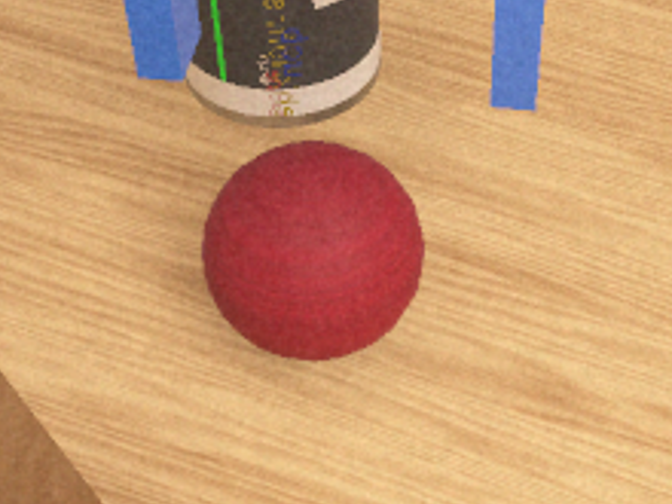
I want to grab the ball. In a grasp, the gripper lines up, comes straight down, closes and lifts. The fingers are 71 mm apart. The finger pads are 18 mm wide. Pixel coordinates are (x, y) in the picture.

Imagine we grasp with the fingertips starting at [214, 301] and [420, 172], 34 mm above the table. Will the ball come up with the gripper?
Yes
